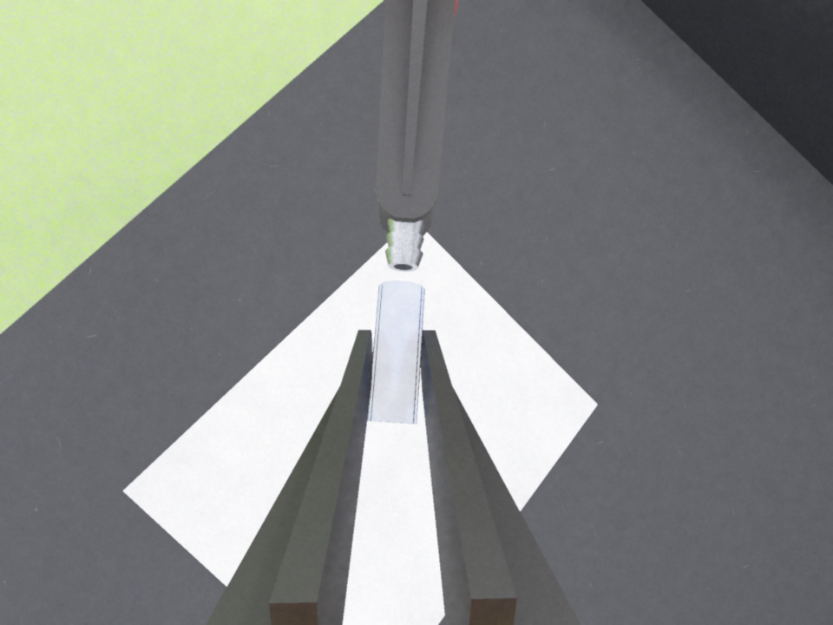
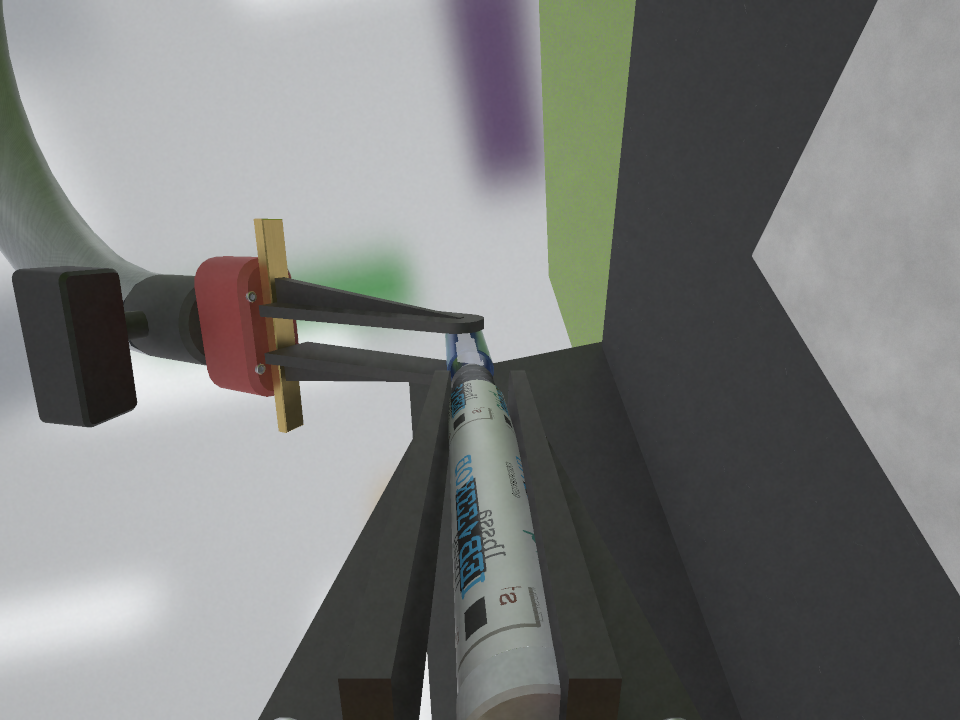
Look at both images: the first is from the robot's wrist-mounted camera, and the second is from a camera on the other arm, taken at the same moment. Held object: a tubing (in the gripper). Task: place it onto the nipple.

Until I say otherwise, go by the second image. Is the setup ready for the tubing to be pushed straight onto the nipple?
Yes. It's lined up and straight, so slide it straight on.
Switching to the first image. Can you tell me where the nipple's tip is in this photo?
(403, 267)
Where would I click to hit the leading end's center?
(402, 287)
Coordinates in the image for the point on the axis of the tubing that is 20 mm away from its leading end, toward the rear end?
(397, 343)
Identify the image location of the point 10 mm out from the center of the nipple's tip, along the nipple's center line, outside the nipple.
(401, 294)
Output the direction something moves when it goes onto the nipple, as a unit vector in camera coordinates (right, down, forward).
[0.06, -0.97, 0.22]
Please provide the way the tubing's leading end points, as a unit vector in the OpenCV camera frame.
[0.06, -0.97, 0.23]
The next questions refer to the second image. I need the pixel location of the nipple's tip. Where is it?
(471, 378)
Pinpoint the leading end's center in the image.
(470, 371)
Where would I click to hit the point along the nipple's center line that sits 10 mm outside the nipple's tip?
(470, 368)
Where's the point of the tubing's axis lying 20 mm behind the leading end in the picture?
(467, 353)
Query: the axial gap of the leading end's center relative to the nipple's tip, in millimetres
7.5
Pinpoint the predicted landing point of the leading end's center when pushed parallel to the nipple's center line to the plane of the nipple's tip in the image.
(472, 379)
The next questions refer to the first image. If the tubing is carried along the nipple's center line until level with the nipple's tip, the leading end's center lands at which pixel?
(403, 267)
